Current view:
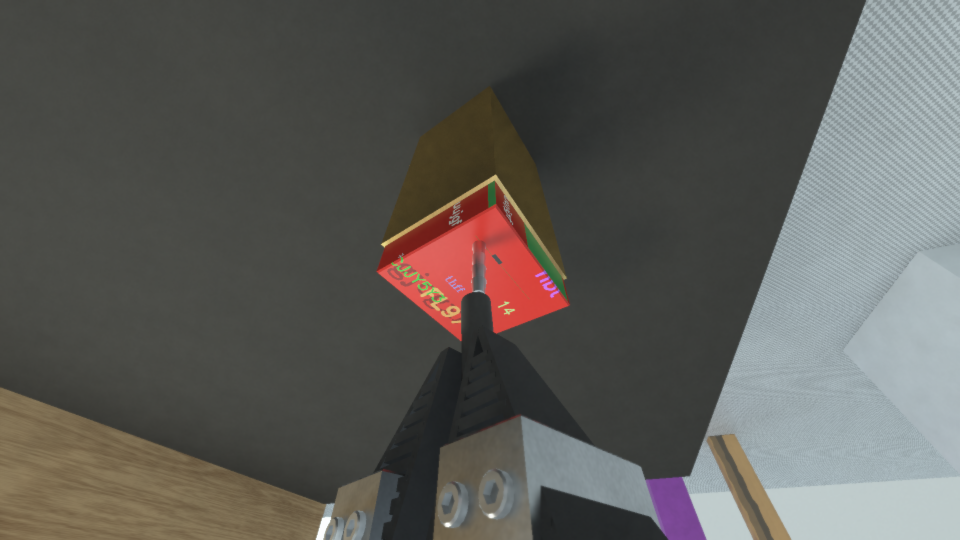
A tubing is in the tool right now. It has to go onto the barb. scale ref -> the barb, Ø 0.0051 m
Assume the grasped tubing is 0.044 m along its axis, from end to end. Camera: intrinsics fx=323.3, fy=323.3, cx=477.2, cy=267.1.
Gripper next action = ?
Swing the tubing's back end 3° left, pivoting on its leading end. Shift the tubing 0.8 mm right and 0.9 mm farther from the camera. Then guide it straight on.
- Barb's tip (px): [478, 294]
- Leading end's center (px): [475, 301]
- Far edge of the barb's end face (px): [478, 298]
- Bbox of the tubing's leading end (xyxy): [461, 291, 490, 311]
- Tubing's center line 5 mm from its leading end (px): [476, 314]
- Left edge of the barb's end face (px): [472, 294]
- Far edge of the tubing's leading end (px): [475, 311]
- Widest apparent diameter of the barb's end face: 13 px
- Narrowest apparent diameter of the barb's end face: 8 px
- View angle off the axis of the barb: 48°
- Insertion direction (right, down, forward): [0.01, -0.68, 0.73]
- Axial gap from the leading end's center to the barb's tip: 3.8 mm
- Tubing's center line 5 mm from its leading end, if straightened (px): [475, 314]
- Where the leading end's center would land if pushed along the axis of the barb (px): [476, 292]
